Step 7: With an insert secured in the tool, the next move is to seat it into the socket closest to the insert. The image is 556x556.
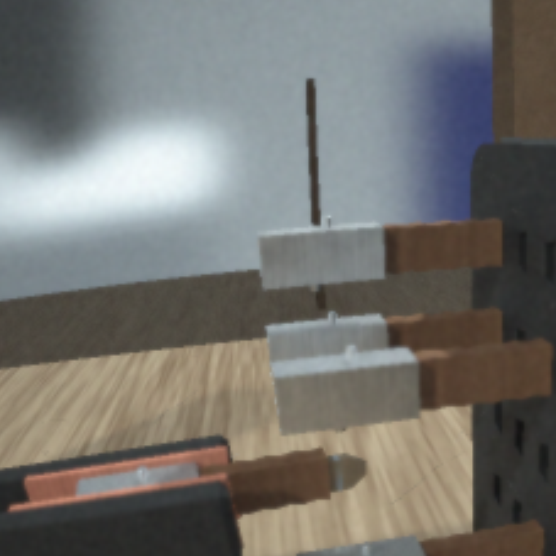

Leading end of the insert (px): (365, 466)
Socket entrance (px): (518, 435)
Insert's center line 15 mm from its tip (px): (277, 481)
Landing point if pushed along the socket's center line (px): (516, 443)
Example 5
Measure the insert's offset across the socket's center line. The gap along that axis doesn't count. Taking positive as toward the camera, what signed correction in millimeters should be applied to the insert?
+2 mm
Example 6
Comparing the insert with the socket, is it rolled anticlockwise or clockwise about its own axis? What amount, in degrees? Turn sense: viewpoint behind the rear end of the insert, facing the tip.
Unclear from this view: somewhere between 16 deg clockwise and 17 deg anticlockwise. I'd look again from closer, or from another side.
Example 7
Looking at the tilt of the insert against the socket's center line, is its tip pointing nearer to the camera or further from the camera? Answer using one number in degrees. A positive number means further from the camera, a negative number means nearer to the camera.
6
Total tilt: 7 deg
